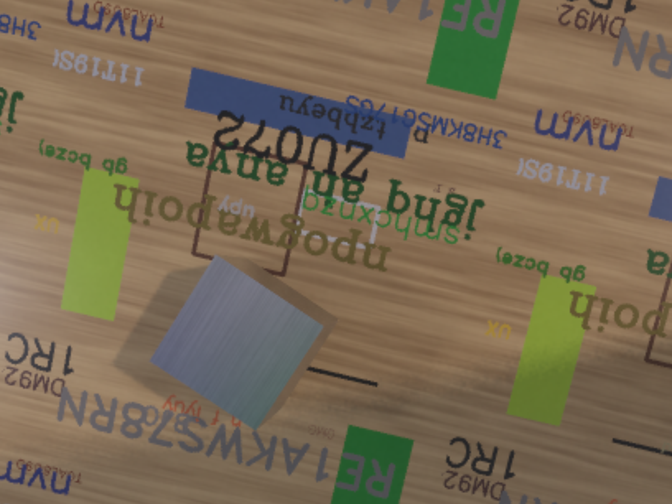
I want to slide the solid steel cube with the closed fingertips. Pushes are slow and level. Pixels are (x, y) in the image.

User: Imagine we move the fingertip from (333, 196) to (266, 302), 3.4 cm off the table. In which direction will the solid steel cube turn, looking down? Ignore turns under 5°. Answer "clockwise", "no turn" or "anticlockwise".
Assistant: no turn
